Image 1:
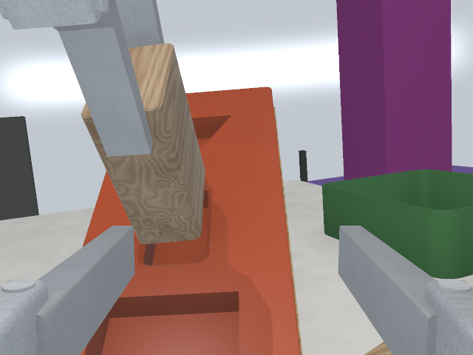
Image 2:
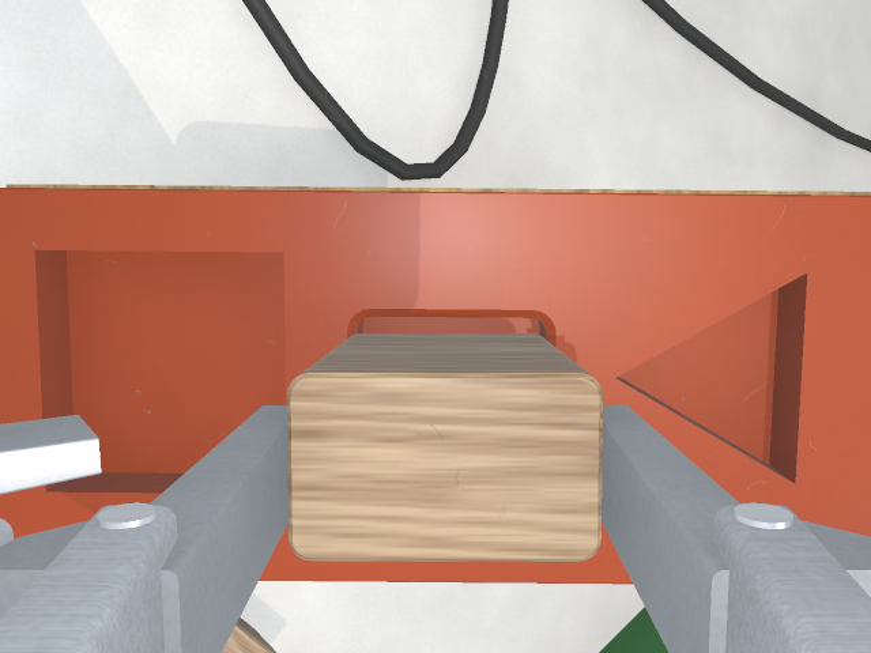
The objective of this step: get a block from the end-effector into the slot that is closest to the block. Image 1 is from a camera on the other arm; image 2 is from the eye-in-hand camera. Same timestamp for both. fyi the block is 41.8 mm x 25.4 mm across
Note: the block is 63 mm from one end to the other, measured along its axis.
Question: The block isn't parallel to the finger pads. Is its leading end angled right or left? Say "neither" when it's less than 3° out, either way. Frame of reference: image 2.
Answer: neither

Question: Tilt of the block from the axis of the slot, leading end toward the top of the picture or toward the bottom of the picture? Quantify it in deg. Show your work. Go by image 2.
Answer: Leading end at (446, 393)
50 mm back along its center line: (445, 447)
If it were straight, that would be at (446, 461)
The difference has a component of 13.8 px toward the top of the picture
At about 6.61 px/mm, that's 13.8 / 6.61 = 2.1 mm
Its rear end leans asin(2.1 / 50) = 2° that way, so its leading end points toward the bottom of the picture
=> down, 2°

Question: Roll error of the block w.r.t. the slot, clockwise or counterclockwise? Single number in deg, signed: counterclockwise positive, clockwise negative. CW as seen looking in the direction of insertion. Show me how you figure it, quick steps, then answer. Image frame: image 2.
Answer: Across its leading end, its midline runs from (349, 393) to (543, 393)
Matched to the slot, that would run from (349, 392) to (543, 394)
So it's rolled about 1° counterclockwise
=> 1

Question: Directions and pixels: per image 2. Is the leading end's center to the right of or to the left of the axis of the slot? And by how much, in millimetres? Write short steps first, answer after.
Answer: Leading end at (446, 393), slot at (451, 376)
Gap along the axis ≈ 12.7 mm
Pushed straight in, it lands at (446, 381)
Its miss has a component of 4.8 px left
Scale that way ≈ 4.45 px/mm
Offset = 4.8 / 4.45 = 1.1 mm
=> left, 1.1 mm

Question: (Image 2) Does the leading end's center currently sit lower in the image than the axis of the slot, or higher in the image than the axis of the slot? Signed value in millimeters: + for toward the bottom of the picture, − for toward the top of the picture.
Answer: 1.2

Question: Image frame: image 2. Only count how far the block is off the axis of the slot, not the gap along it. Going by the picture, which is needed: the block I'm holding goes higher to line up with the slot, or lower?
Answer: higher
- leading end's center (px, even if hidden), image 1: (174, 204)
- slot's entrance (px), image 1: (177, 221)
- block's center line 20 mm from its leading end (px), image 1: (162, 169)
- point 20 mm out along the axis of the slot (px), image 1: (168, 190)
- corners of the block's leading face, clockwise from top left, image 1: (152, 174), (204, 169), (199, 239), (139, 244)
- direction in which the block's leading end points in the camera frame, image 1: [0.13, 0.72, 0.68]
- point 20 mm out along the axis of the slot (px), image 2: (451, 394)
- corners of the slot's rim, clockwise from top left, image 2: (355, 317), (547, 319), (545, 435), (356, 433)
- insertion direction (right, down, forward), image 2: [0.00, -0.11, 0.99]
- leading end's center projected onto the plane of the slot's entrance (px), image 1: (179, 223)
